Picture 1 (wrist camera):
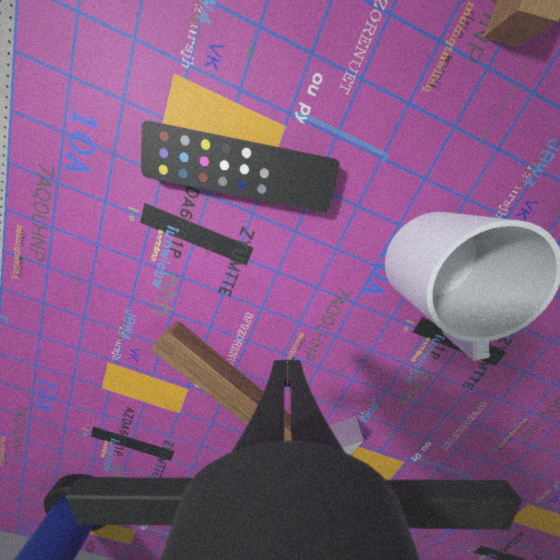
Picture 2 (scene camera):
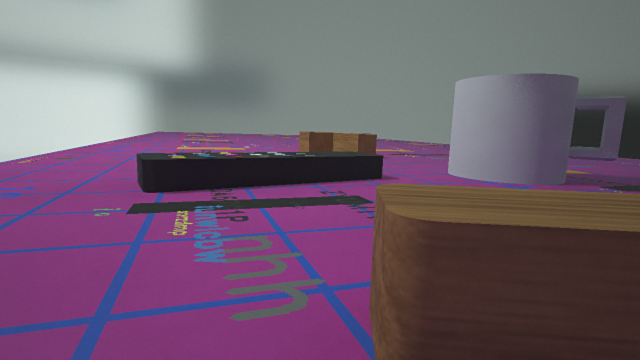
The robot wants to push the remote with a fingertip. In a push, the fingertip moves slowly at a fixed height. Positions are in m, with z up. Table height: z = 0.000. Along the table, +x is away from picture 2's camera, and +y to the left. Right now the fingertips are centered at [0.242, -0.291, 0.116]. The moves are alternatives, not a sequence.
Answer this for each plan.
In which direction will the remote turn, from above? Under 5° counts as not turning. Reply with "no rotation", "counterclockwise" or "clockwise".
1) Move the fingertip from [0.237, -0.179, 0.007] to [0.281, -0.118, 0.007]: clockwise
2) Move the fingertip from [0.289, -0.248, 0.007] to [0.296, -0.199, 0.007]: counterclockwise
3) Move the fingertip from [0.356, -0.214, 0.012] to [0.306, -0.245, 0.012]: clockwise
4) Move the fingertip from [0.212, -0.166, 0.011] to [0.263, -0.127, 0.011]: clockwise
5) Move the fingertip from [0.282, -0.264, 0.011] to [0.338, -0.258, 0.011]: counterclockwise
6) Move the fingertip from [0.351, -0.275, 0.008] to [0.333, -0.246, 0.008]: no rotation
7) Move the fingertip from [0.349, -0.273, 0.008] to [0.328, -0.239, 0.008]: no rotation
